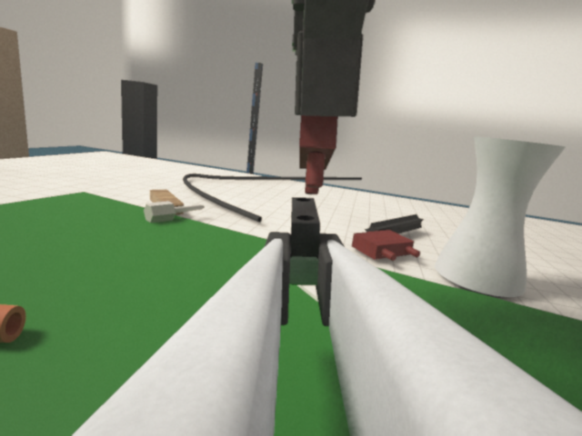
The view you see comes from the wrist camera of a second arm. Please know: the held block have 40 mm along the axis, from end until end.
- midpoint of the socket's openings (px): (304, 207)
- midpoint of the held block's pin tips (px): (312, 191)
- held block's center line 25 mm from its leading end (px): (316, 124)
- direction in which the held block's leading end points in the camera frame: [-0.06, 1.00, -0.02]
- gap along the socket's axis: 6.9 mm
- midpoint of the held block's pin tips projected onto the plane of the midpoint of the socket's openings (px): (312, 209)
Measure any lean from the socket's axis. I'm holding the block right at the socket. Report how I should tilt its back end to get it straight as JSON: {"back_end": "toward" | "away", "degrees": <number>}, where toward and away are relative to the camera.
{"back_end": "toward", "degrees": 19}
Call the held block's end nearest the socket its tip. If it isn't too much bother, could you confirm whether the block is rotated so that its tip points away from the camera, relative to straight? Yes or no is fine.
No
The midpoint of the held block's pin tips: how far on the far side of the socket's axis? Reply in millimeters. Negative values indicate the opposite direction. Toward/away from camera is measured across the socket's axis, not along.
-1.1
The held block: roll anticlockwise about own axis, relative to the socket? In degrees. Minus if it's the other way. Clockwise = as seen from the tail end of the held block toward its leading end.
-2
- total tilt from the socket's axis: 19°
